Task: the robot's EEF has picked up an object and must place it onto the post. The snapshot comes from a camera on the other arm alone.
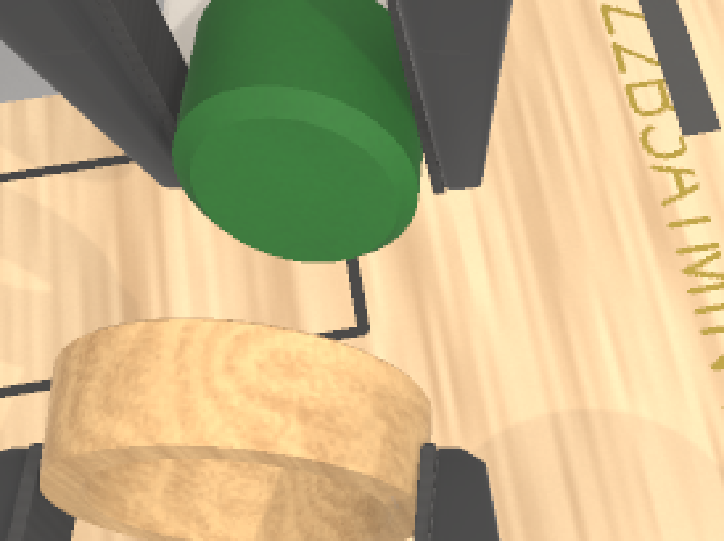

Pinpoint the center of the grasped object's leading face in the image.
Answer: (251, 397)
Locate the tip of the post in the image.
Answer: (296, 195)
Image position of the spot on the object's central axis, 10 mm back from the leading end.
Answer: (242, 502)
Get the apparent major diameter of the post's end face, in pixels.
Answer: 212
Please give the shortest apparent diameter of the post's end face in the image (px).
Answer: 137
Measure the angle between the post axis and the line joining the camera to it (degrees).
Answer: 48.8
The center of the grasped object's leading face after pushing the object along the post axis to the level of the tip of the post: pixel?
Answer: (285, 169)
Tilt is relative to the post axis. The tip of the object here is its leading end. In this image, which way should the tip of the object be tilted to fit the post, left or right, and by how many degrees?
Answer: Right, 3.3 degrees
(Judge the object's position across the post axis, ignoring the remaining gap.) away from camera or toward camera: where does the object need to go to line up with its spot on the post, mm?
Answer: away from camera, 3.5 mm
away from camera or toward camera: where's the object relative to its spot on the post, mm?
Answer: toward camera, 3.5 mm
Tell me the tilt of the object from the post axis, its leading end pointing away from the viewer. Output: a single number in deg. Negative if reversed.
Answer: -10.6
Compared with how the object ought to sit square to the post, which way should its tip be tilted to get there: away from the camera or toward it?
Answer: Away from the camera
